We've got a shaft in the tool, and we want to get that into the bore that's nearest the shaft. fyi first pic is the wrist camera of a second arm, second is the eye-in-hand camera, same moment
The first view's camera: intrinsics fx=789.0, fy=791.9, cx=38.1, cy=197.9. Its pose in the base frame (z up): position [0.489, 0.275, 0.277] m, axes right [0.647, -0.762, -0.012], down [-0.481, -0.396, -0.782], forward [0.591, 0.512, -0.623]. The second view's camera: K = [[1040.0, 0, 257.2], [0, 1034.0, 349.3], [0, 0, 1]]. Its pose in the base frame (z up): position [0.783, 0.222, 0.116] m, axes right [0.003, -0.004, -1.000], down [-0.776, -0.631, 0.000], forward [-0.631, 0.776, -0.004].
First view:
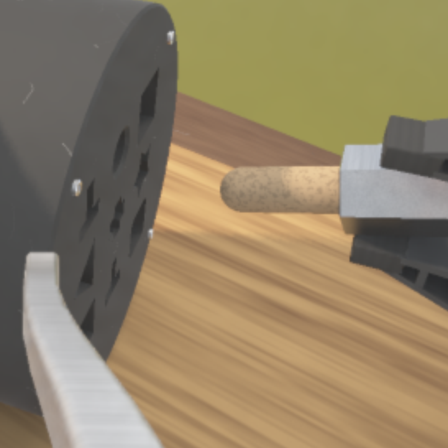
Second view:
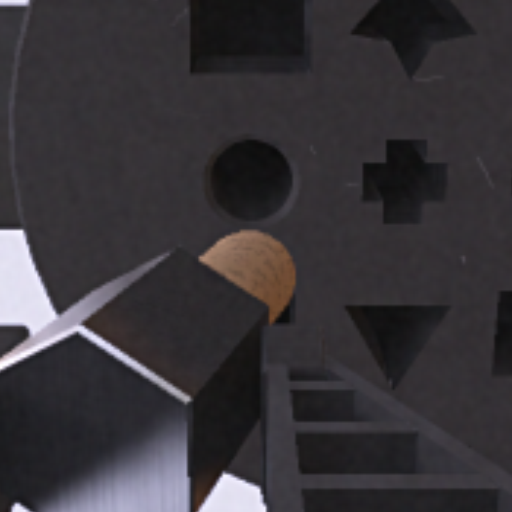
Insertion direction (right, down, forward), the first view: [-0.92, -0.23, 0.31]
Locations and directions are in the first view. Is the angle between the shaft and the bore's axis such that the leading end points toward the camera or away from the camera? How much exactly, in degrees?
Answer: Away, 9.6°
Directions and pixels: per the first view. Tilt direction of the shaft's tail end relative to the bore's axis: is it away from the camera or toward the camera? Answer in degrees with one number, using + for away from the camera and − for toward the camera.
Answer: -9.6
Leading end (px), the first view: (220, 189)
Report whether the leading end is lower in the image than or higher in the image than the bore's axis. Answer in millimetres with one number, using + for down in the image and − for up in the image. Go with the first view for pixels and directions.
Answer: 4.8
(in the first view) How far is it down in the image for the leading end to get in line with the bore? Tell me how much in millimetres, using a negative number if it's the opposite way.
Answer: -4.8
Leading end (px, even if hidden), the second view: (261, 264)
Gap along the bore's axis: 36.8 mm
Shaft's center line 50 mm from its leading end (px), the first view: (384, 190)
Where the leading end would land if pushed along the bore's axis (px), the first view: (116, 165)
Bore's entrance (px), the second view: (251, 182)
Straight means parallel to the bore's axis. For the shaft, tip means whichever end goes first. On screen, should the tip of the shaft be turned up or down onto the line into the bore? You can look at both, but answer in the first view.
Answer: up
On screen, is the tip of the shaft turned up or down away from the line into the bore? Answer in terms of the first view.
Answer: down
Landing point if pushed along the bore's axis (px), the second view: (259, 210)
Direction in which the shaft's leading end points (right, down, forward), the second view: [0.27, -0.35, 0.90]
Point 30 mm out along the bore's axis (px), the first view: (205, 171)
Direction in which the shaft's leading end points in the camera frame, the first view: [-0.88, -0.01, 0.47]
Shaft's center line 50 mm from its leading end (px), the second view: (151, 378)
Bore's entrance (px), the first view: (121, 152)
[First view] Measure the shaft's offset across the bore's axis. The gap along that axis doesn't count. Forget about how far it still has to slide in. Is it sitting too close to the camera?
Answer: Yes
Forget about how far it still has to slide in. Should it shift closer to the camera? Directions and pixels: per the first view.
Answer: No
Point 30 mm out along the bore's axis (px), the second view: (251, 221)
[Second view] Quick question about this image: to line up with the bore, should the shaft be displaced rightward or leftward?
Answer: It should be displaced leftward.
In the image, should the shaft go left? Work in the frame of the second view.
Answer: Yes
